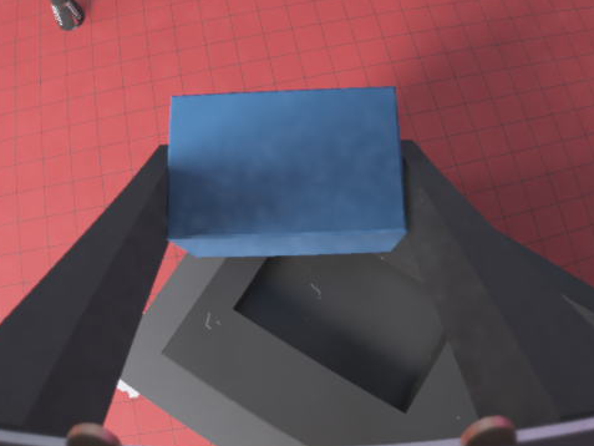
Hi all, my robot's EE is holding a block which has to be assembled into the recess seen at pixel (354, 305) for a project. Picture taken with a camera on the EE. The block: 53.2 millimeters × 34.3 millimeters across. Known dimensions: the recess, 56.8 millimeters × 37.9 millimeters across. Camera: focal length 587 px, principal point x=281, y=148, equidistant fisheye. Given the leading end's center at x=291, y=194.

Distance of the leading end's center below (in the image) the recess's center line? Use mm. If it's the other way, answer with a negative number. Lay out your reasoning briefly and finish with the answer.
Leading end at x=291, y=194, recess at x=354, y=305
Gap along the axis ≈ 9.0 mm
Pushed straight in, it lands at x=291, y=203
Its miss has a component of 103.2 px toward the top of the picture
Scale that way ≈ 3.4 px/mm
Offset = 103.2 / 3.4 = 30.4 mm
=> -30.4
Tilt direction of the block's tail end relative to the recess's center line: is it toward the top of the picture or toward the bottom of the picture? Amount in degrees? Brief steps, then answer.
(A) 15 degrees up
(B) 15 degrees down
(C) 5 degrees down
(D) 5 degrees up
Leading end at x=291, y=194
30 mm back along its center line: x=284, y=165
If it were straight, that would be at x=291, y=154
The difference has a component of 10.6 px toward the bottom of the picture
At about 4.05 px/mm, that's 10.6 / 4.05 = 2.6 mm
Its tail end leans asin(2.6 / 30) = 5° that way, so its leading end points toward the top of the picture
=> C
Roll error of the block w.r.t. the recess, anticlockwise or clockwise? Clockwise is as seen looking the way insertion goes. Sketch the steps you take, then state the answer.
Across its leading end, its midline runs from x=200, y=197 to x=383, y=190
Matched to the recess, that would run from x=215, y=148 to x=371, y=242
So it's rolled about 33° anticlockwise
=> anticlockwise
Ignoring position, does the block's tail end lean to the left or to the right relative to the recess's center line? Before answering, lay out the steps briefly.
Leading end at x=291, y=194
30 mm back along its center line: x=284, y=165
If it were straight, that would be at x=291, y=154
The difference has a component of 7.0 px to the left
At about 4.34 px/mm, that's 7.0 / 4.34 = 1.6 mm
Its tail end leans asin(1.6 / 30) = 3° that way, so its leading end points to the right
=> left
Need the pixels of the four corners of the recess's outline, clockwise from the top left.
x=304, y=200, x=470, y=298, x=405, y=413, x=232, y=309
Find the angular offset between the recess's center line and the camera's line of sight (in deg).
9
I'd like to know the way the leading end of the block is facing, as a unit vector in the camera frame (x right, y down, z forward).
[0.07, 0.30, 0.95]
